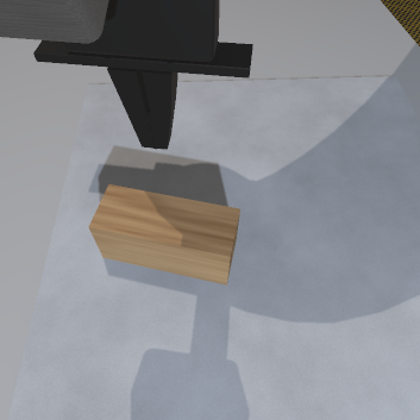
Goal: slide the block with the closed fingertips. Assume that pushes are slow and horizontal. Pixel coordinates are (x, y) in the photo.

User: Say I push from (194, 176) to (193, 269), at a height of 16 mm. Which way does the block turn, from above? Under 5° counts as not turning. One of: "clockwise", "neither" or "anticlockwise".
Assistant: clockwise
